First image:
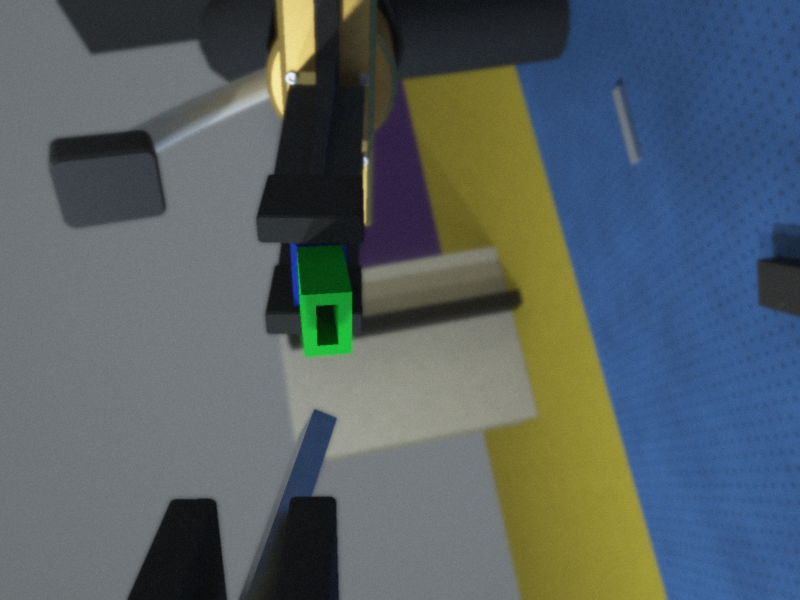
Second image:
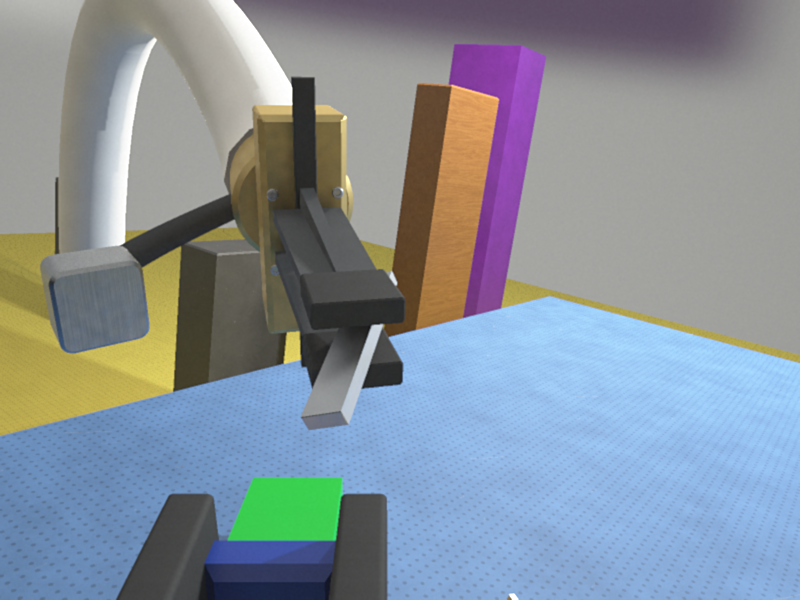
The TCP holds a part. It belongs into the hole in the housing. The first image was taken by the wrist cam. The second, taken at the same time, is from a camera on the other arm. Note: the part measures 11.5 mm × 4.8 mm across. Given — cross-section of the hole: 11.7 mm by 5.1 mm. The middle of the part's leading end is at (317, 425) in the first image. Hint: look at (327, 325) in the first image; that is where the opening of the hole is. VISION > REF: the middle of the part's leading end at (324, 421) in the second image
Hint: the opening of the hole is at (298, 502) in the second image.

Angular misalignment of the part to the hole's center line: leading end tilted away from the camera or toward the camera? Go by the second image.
Away
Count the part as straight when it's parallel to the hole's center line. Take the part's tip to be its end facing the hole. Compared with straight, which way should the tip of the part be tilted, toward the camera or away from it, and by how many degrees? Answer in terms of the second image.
Toward the camera, 23.8°
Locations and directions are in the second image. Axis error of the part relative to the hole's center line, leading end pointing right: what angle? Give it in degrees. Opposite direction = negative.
-5.6
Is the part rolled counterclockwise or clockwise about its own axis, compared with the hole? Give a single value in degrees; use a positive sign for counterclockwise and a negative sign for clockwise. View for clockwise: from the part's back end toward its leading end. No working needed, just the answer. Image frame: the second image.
-19.6
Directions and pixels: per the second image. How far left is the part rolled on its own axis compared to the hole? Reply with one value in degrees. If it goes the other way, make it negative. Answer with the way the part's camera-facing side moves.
19.6
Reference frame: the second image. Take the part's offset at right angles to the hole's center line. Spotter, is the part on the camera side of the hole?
Yes
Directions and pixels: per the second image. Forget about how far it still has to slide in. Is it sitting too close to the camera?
Yes
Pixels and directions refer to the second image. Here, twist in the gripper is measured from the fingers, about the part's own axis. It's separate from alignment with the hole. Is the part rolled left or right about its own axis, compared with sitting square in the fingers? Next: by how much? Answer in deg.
Left, 20.3°
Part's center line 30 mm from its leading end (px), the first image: (264, 578)
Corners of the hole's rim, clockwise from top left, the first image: (315, 305), (338, 304), (338, 344), (317, 345)
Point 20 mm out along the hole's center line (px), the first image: (336, 383)
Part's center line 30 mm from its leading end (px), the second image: (353, 345)
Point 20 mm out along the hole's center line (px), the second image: (310, 455)
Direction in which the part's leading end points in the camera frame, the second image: [-0.19, 0.57, -0.80]
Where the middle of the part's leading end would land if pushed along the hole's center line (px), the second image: (309, 482)
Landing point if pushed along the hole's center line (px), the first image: (308, 334)
